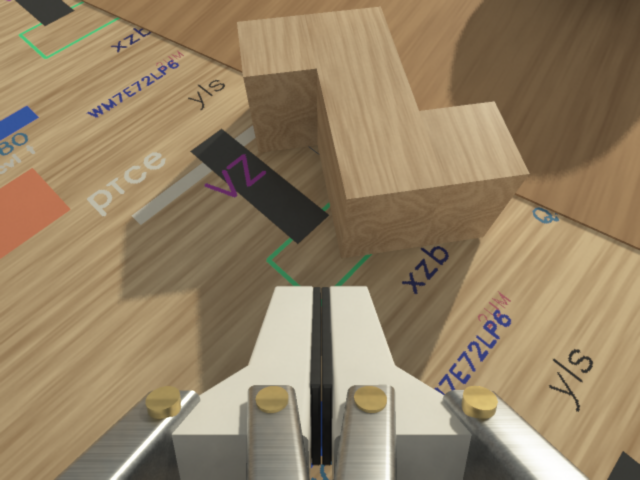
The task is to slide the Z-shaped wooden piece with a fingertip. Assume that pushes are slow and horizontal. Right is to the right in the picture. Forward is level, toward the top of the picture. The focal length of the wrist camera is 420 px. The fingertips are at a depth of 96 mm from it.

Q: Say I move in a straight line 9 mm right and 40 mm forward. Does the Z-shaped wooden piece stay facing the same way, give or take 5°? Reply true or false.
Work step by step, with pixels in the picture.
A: The push goes from [321, 320] to [352, 177].
In the picture, it goes mostly up.
The center of mass is at [361, 130]. Projected to the push's height, it's at [363, 109].
The push's line passes through the center of mass.
Pushing up, through the center of mass, slides it with almost no turn.
Answer: true

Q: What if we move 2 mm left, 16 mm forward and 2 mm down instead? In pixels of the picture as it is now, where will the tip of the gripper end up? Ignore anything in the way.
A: [315, 260]

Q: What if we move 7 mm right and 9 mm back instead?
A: [351, 360]
